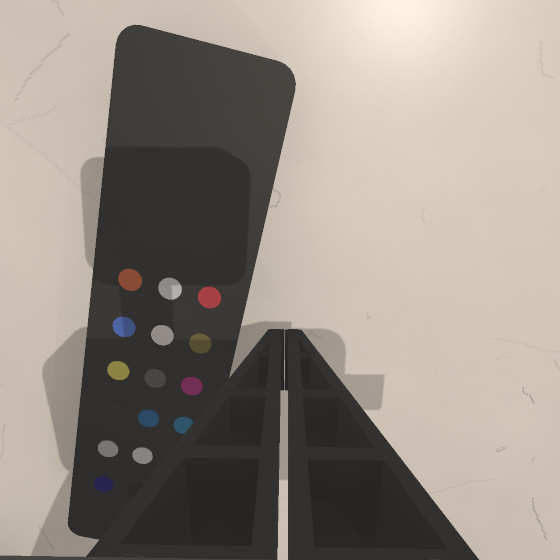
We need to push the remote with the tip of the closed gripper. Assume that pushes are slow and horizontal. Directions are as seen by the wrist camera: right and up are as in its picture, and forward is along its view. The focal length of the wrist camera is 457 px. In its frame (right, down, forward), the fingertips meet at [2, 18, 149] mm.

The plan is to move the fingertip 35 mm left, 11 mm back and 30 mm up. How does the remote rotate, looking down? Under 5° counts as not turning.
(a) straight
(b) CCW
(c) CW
b

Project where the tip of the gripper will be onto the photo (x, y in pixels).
[170, 240]

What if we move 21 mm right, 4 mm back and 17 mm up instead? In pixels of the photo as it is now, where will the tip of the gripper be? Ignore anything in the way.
[351, 283]

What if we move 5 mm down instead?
[284, 350]

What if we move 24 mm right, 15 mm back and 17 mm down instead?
[367, 400]
